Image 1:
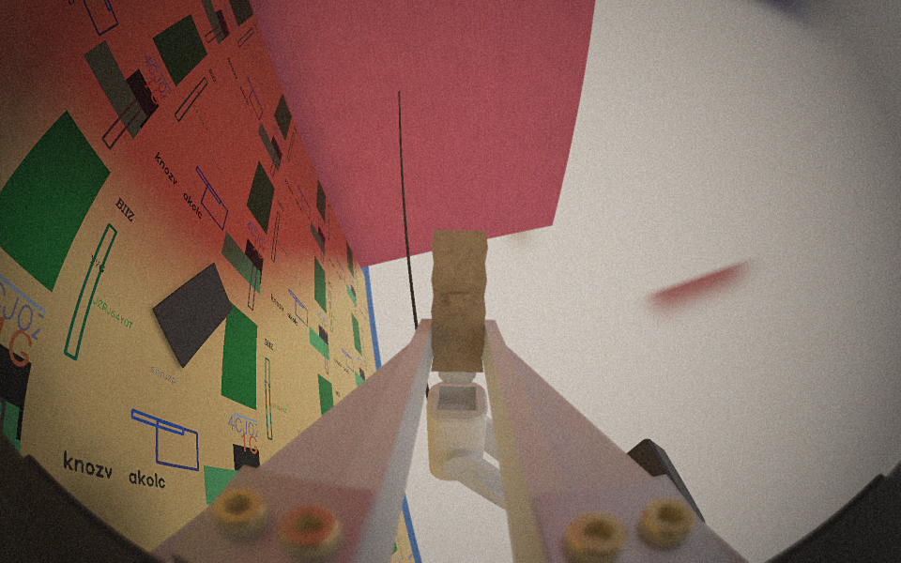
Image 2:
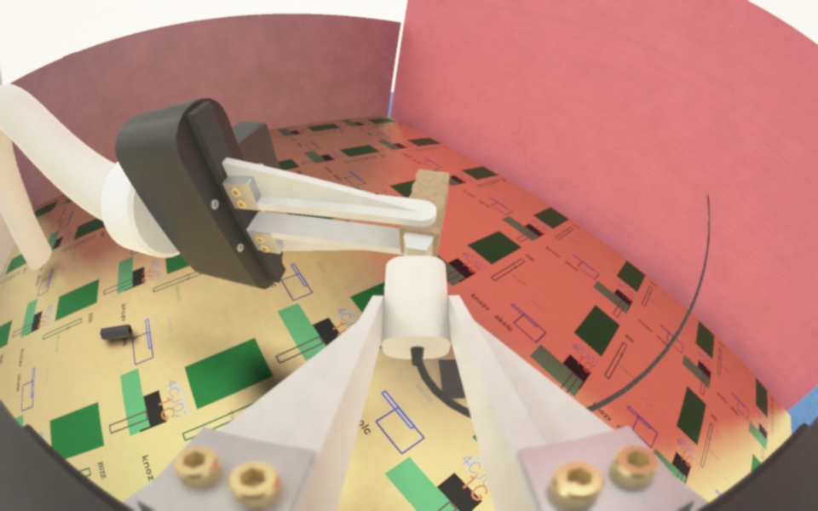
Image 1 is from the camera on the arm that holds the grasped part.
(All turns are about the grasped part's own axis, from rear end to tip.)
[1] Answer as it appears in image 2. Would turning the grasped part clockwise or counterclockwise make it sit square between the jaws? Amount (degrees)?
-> 0.0 degrees
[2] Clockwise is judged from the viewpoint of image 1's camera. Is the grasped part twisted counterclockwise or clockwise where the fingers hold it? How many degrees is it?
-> 0.0 degrees
